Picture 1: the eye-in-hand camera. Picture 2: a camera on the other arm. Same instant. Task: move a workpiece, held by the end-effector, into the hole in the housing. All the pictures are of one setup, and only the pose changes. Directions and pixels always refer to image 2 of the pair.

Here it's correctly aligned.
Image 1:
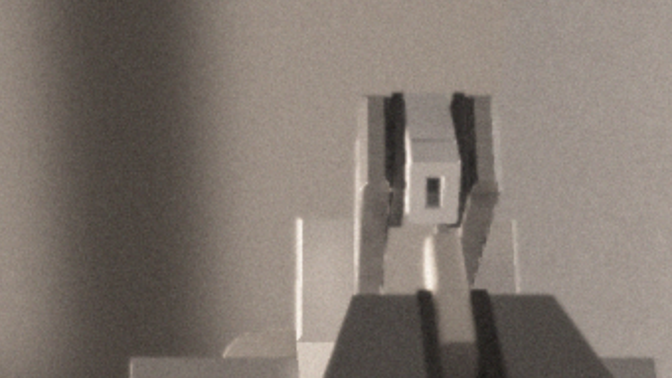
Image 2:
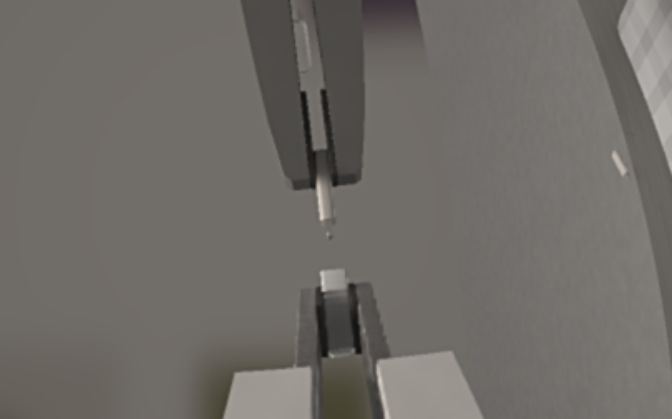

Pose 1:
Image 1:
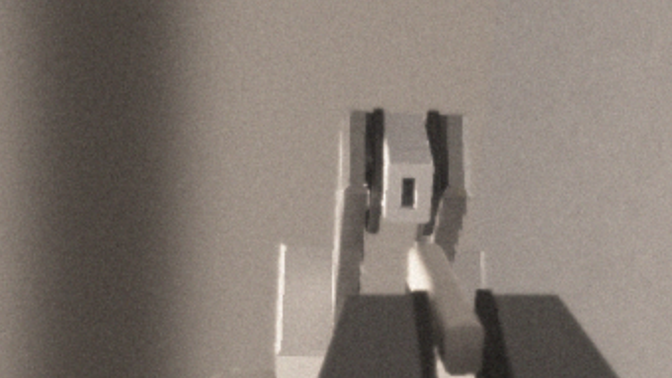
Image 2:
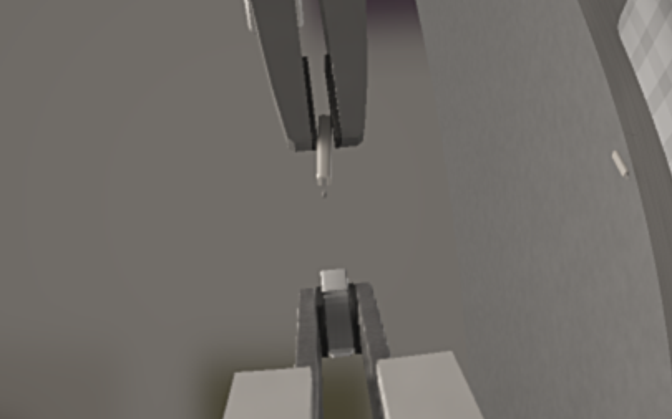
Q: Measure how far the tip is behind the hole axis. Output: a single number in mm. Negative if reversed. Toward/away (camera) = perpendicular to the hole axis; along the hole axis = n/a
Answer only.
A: +3.0
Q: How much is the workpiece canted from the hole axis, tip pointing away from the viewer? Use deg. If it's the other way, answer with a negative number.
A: -3.2
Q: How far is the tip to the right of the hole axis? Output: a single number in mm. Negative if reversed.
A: -0.4
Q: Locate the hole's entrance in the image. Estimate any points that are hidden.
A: (333, 274)

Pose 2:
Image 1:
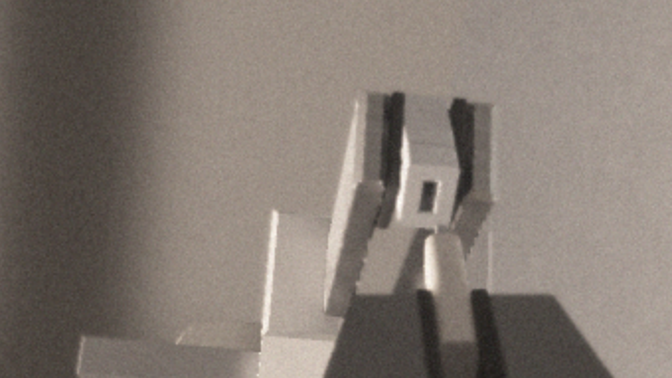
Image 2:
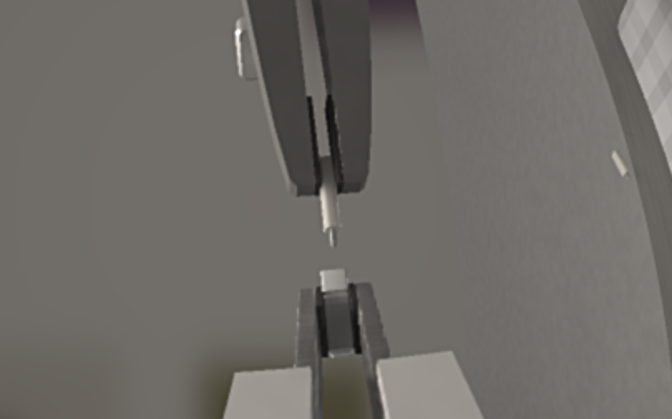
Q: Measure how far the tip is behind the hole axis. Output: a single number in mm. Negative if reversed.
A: -0.8
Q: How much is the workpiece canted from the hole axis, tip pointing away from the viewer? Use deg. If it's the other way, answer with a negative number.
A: 0.0
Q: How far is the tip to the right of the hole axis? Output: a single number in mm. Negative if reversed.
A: +1.0
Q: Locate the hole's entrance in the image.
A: (333, 274)

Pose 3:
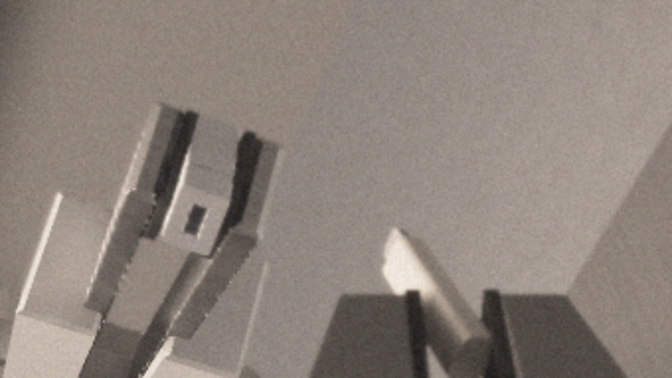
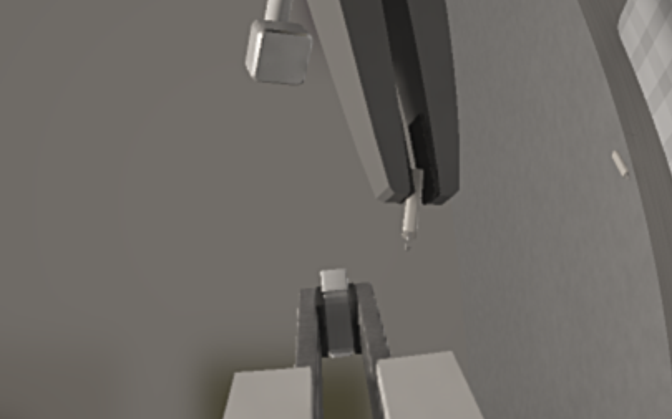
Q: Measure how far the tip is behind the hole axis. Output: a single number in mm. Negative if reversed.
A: +14.6
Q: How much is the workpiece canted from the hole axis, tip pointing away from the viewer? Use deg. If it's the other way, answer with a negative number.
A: -8.0
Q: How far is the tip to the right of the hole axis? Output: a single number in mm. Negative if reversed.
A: +23.6
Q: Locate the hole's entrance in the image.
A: (333, 274)

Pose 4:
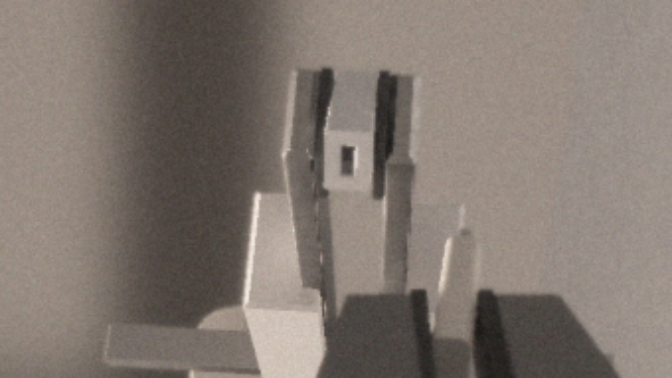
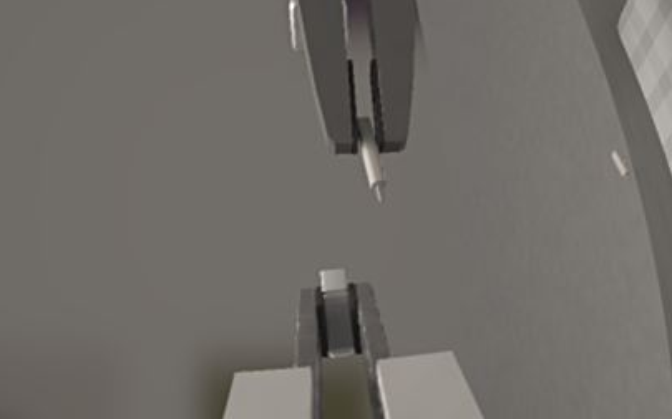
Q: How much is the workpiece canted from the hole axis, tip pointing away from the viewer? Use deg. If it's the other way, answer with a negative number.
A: -0.5
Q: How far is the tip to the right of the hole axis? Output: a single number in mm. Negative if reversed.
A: +17.3
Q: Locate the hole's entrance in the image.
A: (333, 274)
